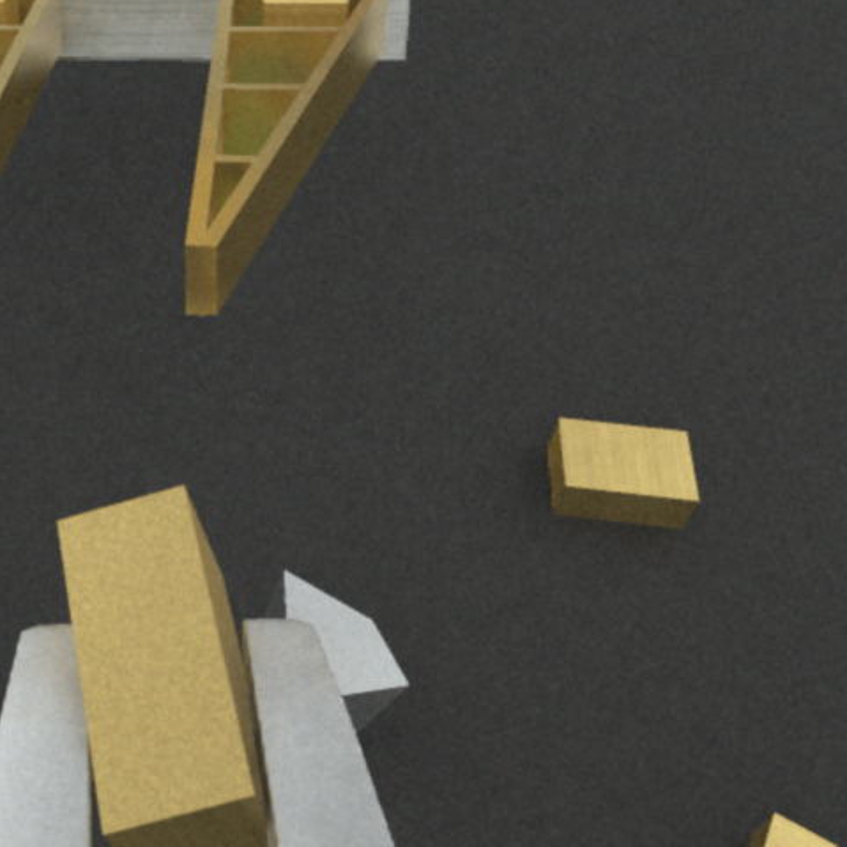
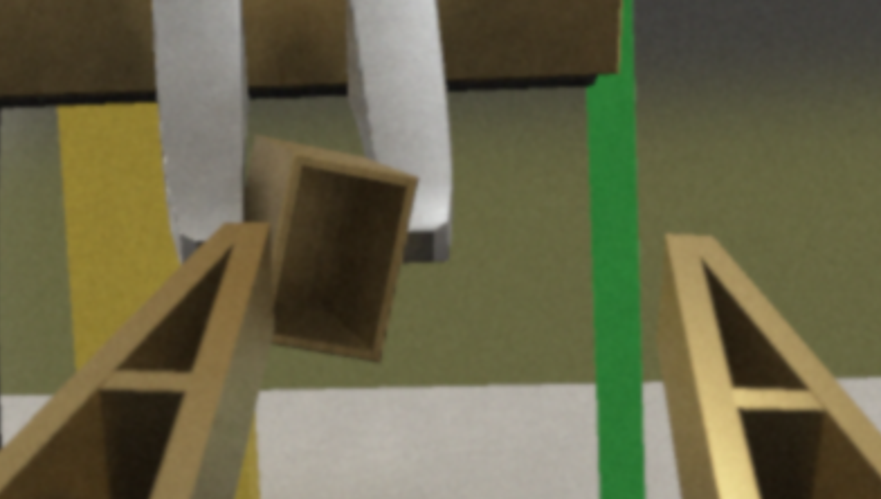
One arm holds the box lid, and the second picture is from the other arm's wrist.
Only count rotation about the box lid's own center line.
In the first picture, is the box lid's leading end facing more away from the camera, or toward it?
away
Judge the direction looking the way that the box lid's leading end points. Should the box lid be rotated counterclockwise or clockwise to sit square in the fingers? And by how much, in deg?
clockwise, 14°
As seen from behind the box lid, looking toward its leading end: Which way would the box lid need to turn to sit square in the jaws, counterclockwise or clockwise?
clockwise
